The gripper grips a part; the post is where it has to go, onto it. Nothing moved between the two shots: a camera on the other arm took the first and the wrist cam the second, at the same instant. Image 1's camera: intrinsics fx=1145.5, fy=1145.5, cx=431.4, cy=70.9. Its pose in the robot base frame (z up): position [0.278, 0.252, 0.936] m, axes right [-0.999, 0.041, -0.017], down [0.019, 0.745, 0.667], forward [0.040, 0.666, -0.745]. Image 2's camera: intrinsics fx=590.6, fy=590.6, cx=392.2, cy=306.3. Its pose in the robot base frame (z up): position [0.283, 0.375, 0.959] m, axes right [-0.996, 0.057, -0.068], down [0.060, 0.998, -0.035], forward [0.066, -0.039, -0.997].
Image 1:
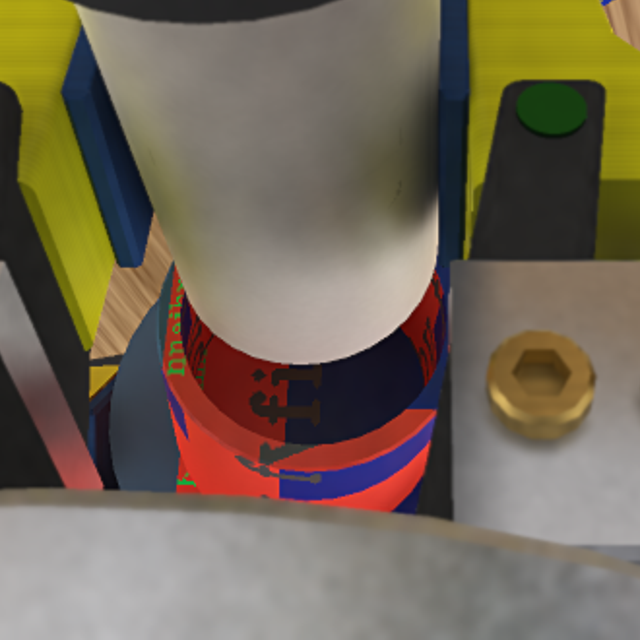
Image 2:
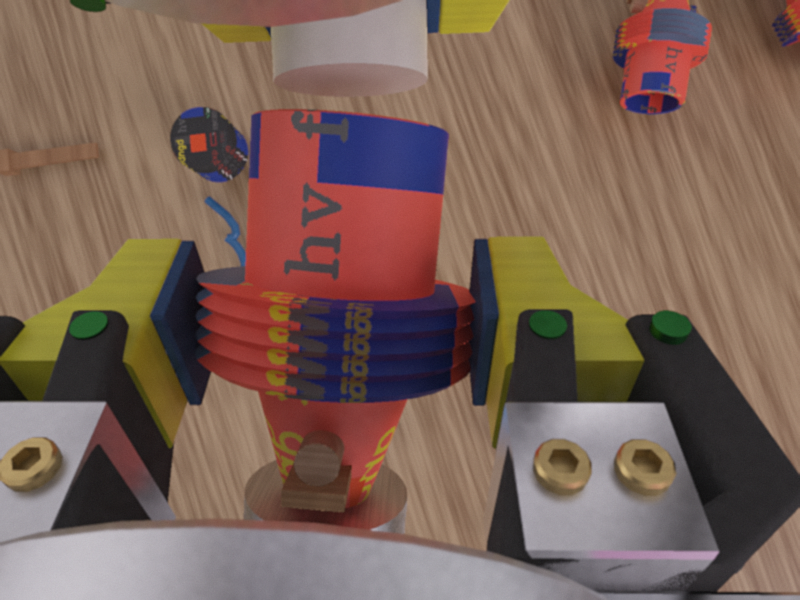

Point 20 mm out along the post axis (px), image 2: (355, 209)
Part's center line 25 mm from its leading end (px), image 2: (340, 285)
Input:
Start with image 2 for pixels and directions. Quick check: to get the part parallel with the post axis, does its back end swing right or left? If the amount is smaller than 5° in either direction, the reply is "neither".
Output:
Right
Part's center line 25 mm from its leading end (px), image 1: (309, 404)
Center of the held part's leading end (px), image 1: (315, 312)
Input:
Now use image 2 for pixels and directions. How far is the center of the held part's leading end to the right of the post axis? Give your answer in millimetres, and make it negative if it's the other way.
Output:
-0.2
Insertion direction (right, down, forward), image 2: [-0.03, -0.99, -0.16]
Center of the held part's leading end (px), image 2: (351, 125)
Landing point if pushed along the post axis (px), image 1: (308, 278)
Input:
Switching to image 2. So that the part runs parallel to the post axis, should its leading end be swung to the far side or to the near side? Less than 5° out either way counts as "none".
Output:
none
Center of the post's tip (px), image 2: (351, 82)
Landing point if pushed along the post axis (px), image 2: (349, 76)
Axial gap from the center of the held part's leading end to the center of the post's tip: 7.2 mm
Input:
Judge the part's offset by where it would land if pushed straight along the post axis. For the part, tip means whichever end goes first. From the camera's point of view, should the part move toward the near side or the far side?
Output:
Toward the far side.
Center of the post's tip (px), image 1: (309, 241)
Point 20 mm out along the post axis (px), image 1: (324, 331)
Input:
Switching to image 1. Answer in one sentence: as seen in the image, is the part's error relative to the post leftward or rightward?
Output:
Its error is leftward.
